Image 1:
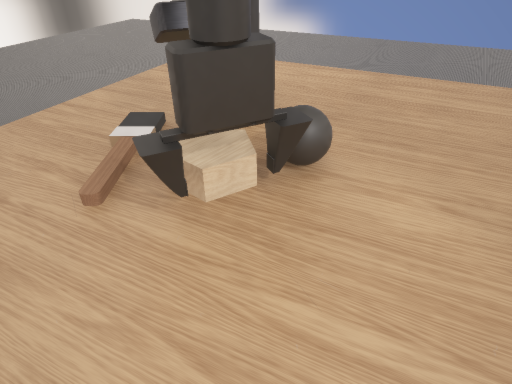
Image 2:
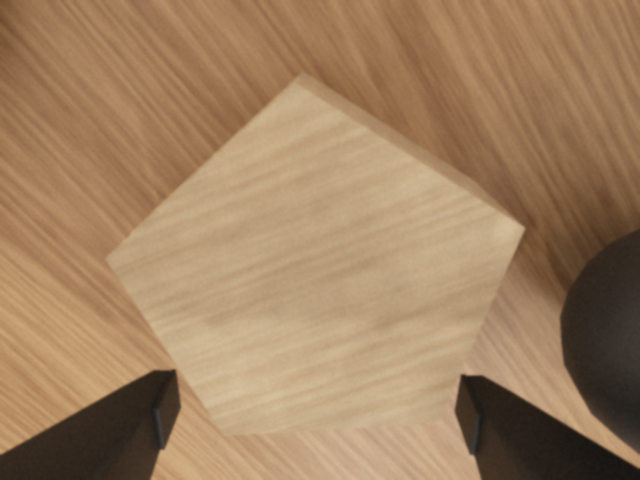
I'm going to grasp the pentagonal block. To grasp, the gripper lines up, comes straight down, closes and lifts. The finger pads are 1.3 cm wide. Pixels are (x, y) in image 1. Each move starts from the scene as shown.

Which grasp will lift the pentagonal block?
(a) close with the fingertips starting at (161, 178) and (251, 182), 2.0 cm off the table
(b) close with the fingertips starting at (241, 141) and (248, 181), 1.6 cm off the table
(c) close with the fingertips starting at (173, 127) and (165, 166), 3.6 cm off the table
(b)

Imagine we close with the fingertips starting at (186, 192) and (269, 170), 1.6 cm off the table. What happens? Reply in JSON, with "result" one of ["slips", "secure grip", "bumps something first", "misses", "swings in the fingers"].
{"result": "secure grip"}
